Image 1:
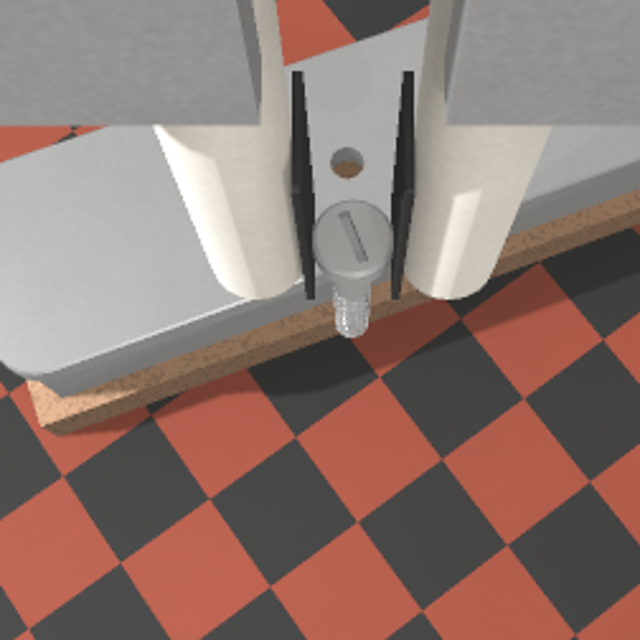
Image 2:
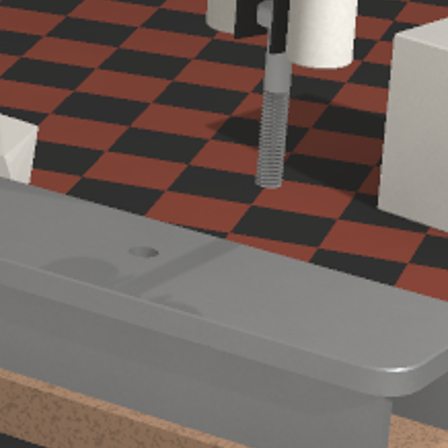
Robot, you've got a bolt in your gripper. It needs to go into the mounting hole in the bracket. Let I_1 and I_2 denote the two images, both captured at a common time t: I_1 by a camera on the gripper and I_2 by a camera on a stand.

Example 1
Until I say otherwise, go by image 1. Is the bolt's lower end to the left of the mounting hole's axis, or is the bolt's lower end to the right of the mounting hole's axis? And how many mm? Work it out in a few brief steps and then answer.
Tip at x=351, y=322, mounting hole at x=347, y=162
Gap along the axis ≈ 8.2 mm
Pushed straight in, it lands at x=351, y=337
Its miss has a component of 3.0 px right
Scale that way ≈ 6.28 px/mm
Offset = 3.0 / 6.28 = 0.5 mm
Answer: right, 0.5 mm

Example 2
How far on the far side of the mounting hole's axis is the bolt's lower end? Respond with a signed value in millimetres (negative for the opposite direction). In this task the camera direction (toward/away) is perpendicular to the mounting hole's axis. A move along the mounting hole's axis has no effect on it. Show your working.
Image 1: tip at x=351, y=322, mounting hole at x=347, y=162
Image 2: tip at x=268, y=184, mounting hole at x=143, y=252
Let g be the gap along the axis, d the offset away from image 1's camera, and s the offset to the right in image 1
s ≈ 0.5 mm
In image 1 it looks -23.1 mm out along the axis: 0.43 g + 0.9 d = -23.1
In image 2 it looks 14.5 mm out along the axis: 0.94 g - 0.23 d + 0.27 s = 14.5
Solving: g = 8.1 mm, d = -29.5 mm
Answer: -29.5
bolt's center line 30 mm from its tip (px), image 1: x=352, y=251
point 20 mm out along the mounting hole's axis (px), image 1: x=346, y=101
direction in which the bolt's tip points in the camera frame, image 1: [-0.01, 0.25, 0.97]
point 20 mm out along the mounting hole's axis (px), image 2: x=151, y=148
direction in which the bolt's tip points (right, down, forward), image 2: [-0.05, 0.96, 0.28]
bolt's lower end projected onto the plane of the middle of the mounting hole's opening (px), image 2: x=264, y=225
